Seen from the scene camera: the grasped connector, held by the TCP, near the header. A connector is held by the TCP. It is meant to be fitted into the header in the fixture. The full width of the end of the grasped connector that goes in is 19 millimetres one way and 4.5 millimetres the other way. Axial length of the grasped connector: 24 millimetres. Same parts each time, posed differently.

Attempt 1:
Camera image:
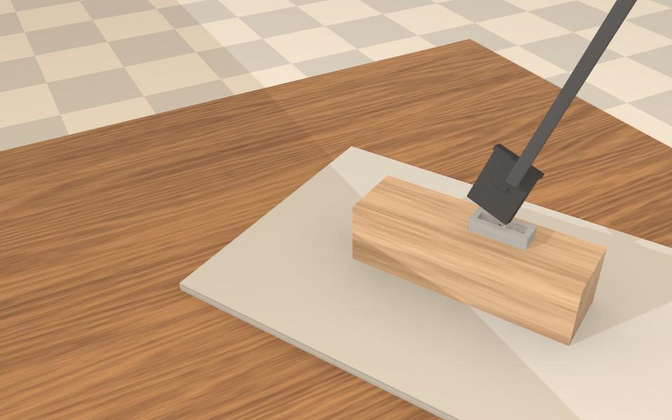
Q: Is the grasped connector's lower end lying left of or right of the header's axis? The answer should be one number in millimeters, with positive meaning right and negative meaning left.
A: -6.1
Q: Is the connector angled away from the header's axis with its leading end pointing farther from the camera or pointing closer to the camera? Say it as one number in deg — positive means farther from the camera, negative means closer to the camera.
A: -10.5
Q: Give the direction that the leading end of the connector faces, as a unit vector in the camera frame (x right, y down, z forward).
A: [-0.39, 0.79, 0.47]

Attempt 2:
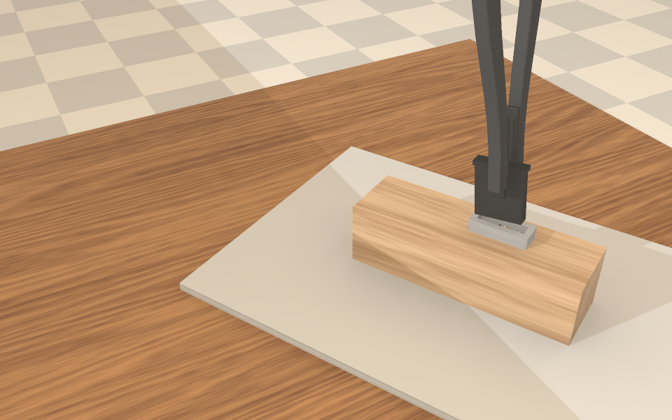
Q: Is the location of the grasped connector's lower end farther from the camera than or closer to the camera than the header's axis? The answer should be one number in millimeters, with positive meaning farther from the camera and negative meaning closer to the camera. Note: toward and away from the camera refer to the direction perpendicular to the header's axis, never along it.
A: -1.7
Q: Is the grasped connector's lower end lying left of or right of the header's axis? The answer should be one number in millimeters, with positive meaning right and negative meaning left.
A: -1.4
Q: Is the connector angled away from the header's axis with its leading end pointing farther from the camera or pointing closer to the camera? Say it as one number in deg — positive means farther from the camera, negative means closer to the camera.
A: -2.6
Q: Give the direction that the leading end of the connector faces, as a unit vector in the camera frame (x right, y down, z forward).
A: [0.10, 0.85, 0.52]

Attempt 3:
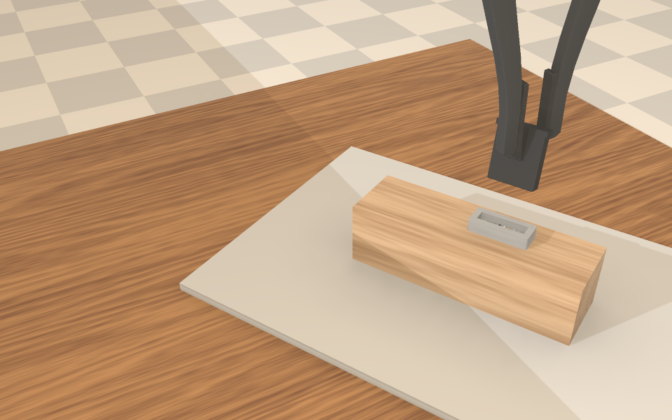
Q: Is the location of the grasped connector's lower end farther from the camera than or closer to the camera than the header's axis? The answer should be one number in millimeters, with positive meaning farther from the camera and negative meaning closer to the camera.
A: 5.2
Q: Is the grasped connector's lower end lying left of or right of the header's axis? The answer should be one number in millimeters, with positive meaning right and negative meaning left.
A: 1.3
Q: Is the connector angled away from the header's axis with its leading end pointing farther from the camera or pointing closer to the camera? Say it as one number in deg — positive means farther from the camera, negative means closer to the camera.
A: -13.6
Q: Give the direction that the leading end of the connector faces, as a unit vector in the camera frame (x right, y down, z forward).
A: [-0.10, 0.92, 0.39]
